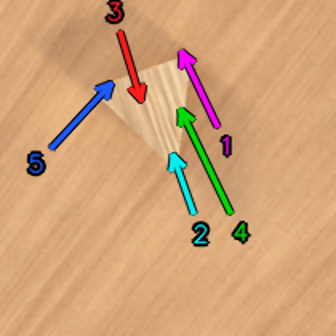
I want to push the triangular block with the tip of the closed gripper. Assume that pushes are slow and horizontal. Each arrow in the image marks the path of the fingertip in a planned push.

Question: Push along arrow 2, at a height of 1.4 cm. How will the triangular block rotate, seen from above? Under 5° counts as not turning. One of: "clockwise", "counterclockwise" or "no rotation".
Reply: no rotation
